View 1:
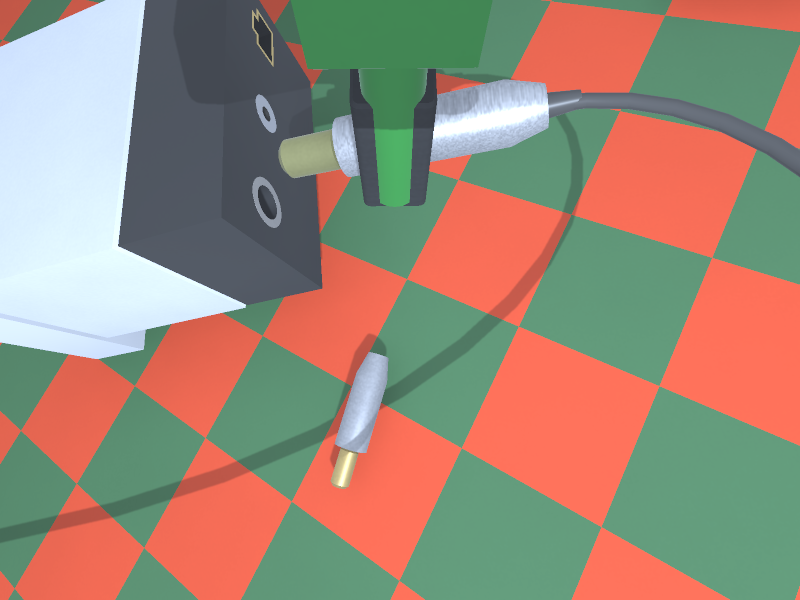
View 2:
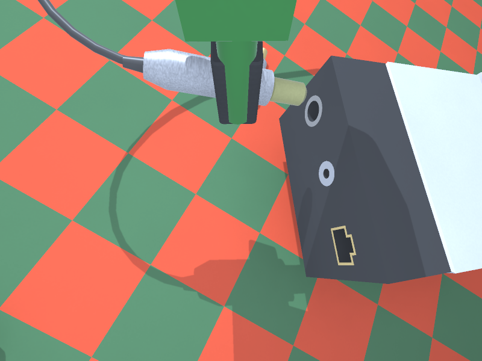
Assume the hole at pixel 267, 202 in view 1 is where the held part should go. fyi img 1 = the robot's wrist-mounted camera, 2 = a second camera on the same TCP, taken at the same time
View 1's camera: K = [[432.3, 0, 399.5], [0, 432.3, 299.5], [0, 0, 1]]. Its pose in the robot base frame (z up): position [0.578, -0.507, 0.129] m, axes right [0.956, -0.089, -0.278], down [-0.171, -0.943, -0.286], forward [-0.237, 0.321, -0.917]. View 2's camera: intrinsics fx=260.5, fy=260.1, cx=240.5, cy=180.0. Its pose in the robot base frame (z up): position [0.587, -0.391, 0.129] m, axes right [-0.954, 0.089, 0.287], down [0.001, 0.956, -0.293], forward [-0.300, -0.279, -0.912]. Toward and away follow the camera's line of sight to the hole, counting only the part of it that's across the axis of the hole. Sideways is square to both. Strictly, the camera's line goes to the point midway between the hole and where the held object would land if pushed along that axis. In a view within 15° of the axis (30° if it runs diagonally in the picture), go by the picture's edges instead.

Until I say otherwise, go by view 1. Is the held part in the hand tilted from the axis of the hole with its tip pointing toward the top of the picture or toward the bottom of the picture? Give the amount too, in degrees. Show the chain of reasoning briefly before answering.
Tip at (285, 160)
50 mm back along its center line: (520, 111)
If it were straight, that would be at (516, 90)
The difference has a component of 21.6 px toward the bottom of the picture
At about 5.59 px/mm, that's 21.6 / 5.59 = 3.9 mm
Its tail end leans asin(3.9 / 50) = 4° that way, so its tip points toward the top of the picture
Answer: 4° up

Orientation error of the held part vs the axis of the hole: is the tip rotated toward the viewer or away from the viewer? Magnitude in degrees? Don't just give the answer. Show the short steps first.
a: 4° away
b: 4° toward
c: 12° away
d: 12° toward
If it were straight, the held part would be seen about 67° from end-on
It's seen about 63° from end-on
Its tail end leans 67 - 63 = 4° toward the viewer, so its tip points away from the viewer
Answer: a

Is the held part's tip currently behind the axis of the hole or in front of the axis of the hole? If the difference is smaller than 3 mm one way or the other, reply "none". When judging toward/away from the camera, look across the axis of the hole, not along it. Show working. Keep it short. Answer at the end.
View 1: tip at (285, 160), hole at (267, 202)
View 2: tip at (302, 94), hole at (313, 111)
Let g be the gap along the axis, d the offset away from view 1's camera, and s the offset downward in view 1
s ≈ -7.9 mm
In view 1 it looks 6.6 mm out along the axis: 0.9 g + 0.45 d + 0.02 s = 6.6
In view 2 it looks -5.6 mm across the axis (down is positive): 0.95 d - 0.31 s = -5.6
Solving: g = 11.7 mm, d = -8.5 mm
Answer: In front

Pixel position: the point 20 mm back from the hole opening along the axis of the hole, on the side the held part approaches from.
(341, 181)

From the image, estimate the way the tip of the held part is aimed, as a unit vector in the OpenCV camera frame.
[-0.96, 0.10, 0.26]

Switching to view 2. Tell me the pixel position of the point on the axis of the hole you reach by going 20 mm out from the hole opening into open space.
(269, 108)

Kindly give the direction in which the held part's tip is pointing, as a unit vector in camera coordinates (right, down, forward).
[0.96, 0.07, 0.28]

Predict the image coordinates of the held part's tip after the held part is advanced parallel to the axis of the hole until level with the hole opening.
(329, 97)

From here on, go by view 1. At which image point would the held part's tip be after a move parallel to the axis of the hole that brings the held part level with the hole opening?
(239, 174)

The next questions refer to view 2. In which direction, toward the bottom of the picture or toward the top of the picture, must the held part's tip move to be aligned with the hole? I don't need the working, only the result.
Down

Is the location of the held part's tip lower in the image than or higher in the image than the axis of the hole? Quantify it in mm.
5.9 mm higher

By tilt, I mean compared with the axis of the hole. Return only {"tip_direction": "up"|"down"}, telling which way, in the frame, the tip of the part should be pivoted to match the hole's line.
{"tip_direction": "up"}

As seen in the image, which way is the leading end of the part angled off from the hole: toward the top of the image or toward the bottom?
bottom
